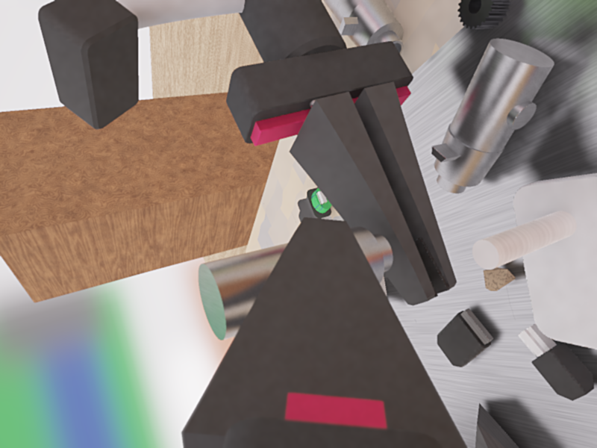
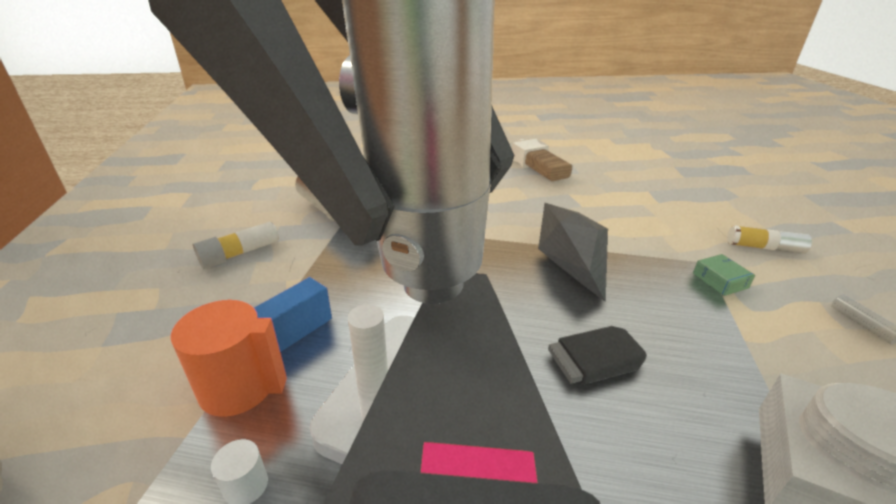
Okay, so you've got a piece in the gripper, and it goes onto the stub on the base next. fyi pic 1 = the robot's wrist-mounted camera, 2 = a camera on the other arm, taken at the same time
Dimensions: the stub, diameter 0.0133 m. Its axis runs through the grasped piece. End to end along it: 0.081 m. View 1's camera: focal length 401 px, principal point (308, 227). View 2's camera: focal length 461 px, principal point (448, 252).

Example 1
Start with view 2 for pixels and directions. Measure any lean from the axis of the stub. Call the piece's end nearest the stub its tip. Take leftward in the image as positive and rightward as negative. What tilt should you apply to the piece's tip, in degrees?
3°
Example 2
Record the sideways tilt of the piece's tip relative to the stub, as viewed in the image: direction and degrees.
Right, 3°
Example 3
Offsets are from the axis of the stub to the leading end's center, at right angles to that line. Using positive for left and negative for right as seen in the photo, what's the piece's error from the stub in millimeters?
-23.0 mm
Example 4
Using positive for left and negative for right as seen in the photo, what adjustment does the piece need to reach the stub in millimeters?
+23.0 mm
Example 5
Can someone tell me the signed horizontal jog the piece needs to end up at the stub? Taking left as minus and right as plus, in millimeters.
-23.0 mm
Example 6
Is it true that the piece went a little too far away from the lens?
No
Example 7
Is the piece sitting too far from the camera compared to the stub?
No
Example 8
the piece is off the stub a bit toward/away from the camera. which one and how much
toward, 23.1 mm
